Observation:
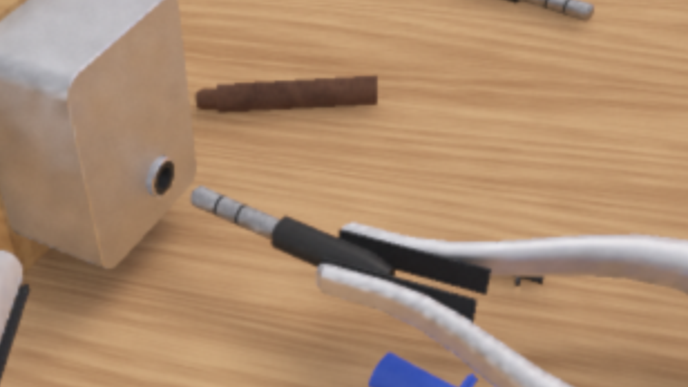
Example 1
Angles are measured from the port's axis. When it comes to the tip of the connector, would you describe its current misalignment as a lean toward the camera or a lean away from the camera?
Away
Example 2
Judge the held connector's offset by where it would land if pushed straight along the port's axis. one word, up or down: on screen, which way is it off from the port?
down
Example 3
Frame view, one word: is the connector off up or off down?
down
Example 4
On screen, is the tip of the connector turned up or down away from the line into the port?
up
